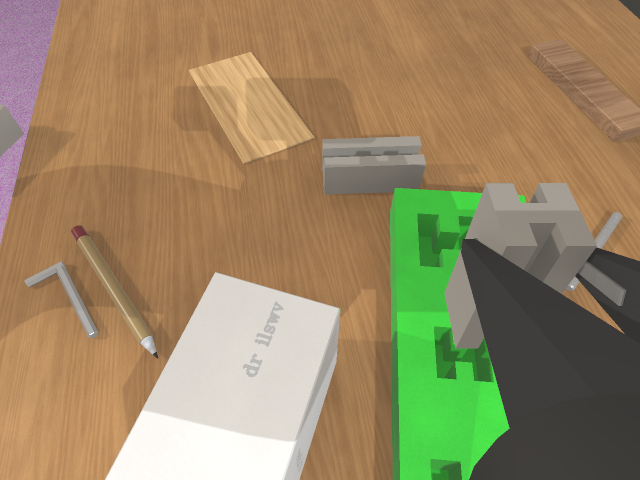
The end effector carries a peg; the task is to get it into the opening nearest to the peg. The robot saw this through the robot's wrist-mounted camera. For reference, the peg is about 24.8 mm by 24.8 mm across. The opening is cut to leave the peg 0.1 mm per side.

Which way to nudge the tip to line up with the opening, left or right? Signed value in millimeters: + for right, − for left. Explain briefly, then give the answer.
Tip at [481, 319], opening at [462, 353]
Gap along the axis ≈ 37.3 mm
Pushed straight in, it lands at [457, 354]
Its miss has a component of 5.0 px left
Scale that way ≈ 2.17 px/mm
Offset = 5.0 / 2.17 = 2.3 mm
Answer: 2.3

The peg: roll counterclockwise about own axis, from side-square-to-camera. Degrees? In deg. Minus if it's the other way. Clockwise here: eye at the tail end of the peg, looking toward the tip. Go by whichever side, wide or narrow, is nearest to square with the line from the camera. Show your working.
Across its tip, its midline runs from [449, 319] to [512, 319]
Square to the camera, that would run from [452, 304] to [511, 335]
So it's rolled about 35° counterclockwise
Answer: 35

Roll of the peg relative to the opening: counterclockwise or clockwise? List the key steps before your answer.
Across its tip, its midline runs from [449, 319] to [512, 319]
Matched to the opening, that would run from [449, 317] to [513, 321]
So it's rolled about 5° counterclockwise
Answer: Counterclockwise

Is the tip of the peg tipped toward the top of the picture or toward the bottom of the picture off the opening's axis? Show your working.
Tip at [481, 319]
50 mm back along its center line: [524, 238]
If it were straight, that would be at [528, 248]
The difference has a component of 10.9 px toward the top of the picture
At about 2.8 px/mm, that's 10.9 / 2.8 = 3.9 mm
Its tail end leans asin(3.9 / 50) = 4° that way, so its tip points toward the bottom of the picture
Answer: Down

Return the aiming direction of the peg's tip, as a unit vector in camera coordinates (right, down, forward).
[0.00, 0.64, 0.77]

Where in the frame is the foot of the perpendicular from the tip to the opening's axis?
[486, 318]

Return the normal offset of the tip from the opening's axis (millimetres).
2.4 mm
